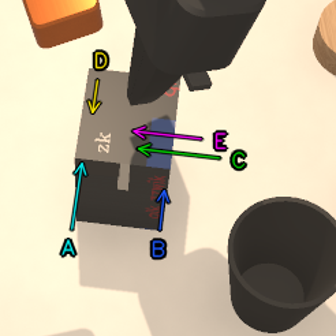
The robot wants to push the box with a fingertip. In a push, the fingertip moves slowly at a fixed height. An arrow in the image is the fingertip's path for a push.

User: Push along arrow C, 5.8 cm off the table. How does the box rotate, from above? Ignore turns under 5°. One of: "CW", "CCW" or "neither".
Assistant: neither
